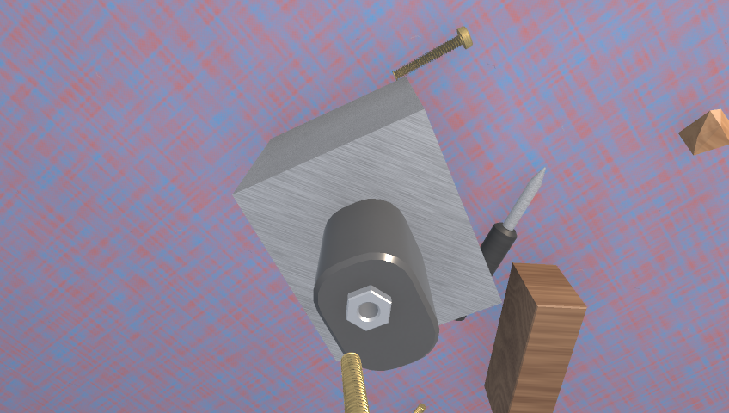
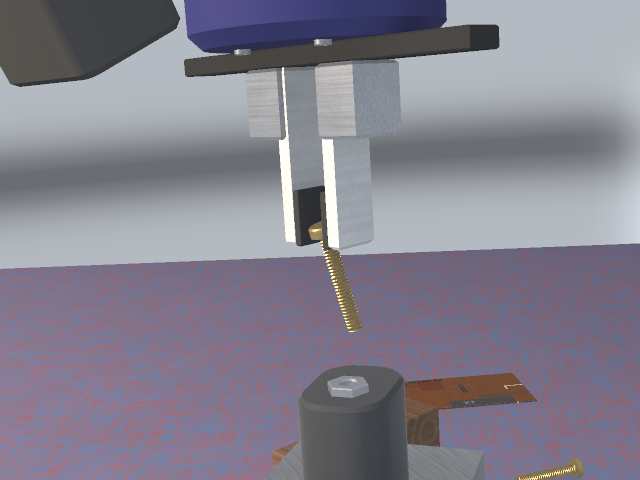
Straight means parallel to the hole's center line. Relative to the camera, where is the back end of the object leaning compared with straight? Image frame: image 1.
Toward the camera
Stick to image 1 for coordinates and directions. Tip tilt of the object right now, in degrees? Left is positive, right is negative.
+5.4°
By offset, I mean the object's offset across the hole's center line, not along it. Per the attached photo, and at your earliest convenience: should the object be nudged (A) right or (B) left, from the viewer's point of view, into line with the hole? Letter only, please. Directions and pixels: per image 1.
A
